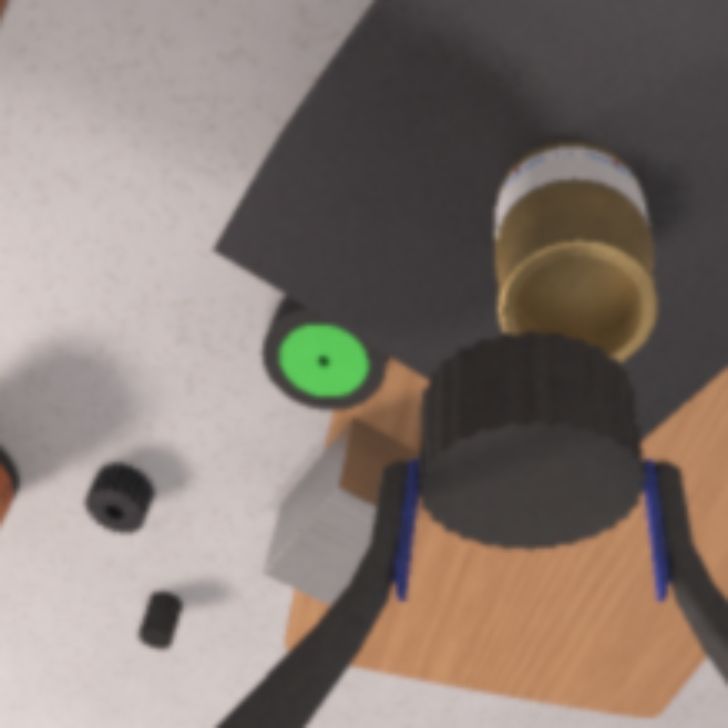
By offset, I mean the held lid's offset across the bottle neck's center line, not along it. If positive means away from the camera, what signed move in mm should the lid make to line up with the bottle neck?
-3.9 mm
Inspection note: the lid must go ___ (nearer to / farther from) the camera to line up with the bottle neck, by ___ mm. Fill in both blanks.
Nearer to, 3.9 mm
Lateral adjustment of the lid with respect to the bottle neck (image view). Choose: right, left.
Right
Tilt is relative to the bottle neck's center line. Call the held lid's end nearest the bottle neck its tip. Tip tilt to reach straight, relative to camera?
11.6° away from the camera.
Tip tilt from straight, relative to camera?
11.6° toward the camera.
